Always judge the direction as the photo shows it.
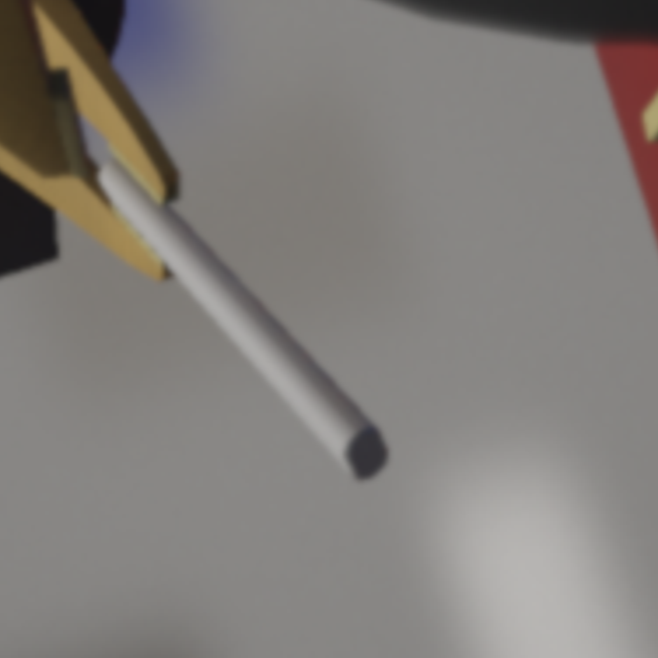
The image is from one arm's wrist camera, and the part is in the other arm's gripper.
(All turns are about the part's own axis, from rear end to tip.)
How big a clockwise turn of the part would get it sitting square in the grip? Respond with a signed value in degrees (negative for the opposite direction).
24
